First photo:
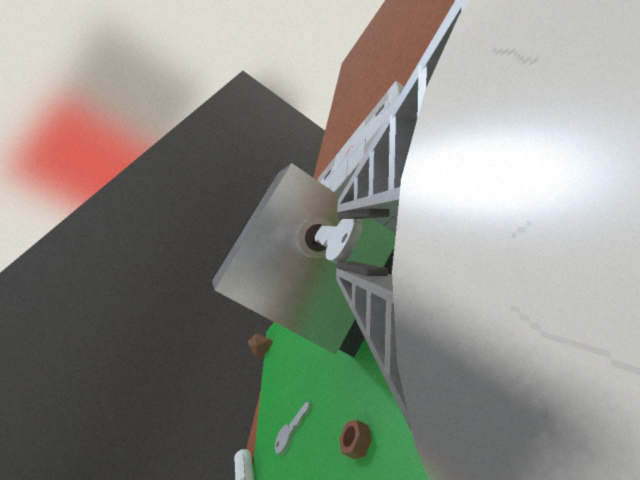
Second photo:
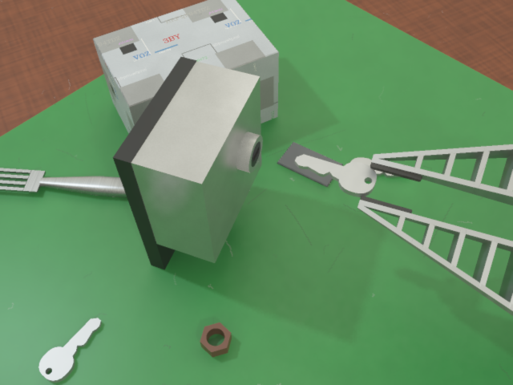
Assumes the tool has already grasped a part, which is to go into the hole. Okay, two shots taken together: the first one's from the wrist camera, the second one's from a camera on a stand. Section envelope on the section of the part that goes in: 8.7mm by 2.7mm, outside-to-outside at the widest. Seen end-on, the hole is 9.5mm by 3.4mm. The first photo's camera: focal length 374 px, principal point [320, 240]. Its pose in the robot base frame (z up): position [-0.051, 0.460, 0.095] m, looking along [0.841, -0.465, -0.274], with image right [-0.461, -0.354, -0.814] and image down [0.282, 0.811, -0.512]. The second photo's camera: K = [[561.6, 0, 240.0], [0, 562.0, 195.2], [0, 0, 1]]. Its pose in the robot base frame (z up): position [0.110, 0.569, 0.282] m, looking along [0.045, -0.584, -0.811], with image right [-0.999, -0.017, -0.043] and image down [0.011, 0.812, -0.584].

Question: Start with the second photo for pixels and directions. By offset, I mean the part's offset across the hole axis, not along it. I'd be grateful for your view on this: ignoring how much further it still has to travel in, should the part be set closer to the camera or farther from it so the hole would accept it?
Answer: farther

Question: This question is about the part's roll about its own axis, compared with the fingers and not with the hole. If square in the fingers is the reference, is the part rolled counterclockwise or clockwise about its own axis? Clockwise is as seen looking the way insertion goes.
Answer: Clockwise

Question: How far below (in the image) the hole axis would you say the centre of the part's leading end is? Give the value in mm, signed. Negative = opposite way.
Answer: -2.5

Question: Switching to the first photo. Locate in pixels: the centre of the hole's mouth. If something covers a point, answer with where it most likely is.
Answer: [318, 237]

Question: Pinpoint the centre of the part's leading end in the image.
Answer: [318, 235]

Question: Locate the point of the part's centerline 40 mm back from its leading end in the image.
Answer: [349, 240]

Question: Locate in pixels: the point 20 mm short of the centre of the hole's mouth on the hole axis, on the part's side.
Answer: [330, 238]

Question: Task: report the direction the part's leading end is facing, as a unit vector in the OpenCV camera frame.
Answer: [-0.28, -0.06, 0.96]

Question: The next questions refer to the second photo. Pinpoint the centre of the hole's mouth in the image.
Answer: [255, 154]

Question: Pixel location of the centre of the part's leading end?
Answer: [295, 160]

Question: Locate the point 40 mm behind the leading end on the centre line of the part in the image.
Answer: [368, 182]

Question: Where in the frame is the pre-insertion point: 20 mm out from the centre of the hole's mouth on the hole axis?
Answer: [290, 163]

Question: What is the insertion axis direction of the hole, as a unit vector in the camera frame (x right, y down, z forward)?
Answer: [-0.93, -0.28, 0.25]

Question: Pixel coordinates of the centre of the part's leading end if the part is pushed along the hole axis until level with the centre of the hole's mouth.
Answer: [254, 149]

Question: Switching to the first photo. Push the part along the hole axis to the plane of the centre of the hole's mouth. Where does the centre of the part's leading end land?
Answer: [304, 234]

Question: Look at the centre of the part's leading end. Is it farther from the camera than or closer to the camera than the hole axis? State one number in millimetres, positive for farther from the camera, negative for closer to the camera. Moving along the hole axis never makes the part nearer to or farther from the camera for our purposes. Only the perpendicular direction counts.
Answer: -7.3

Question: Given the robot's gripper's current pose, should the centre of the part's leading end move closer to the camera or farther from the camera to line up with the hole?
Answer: Farther

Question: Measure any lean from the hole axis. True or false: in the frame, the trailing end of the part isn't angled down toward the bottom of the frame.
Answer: False

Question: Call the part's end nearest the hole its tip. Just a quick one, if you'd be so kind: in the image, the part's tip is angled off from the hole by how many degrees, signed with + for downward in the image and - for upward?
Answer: -2°
